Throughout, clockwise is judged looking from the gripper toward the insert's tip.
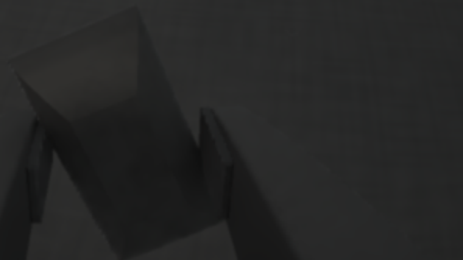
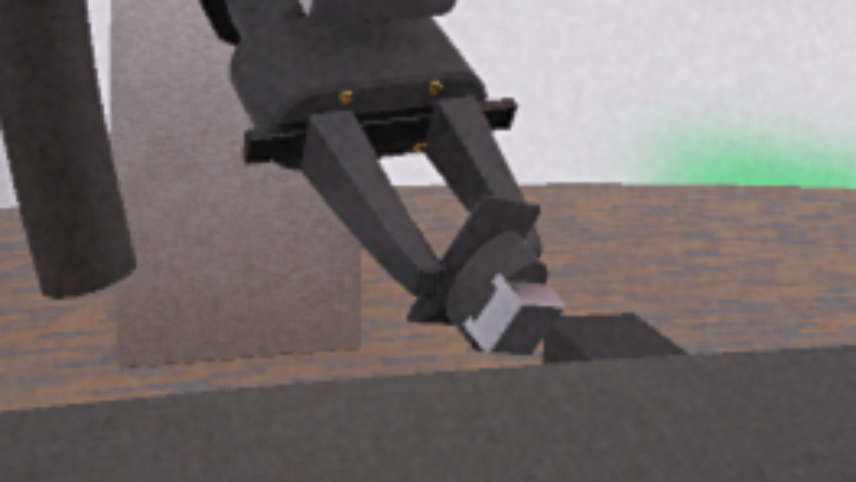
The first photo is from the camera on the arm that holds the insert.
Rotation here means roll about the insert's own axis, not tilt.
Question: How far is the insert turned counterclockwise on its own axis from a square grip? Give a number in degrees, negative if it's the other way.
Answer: 22
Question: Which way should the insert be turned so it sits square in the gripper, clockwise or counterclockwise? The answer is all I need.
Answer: clockwise
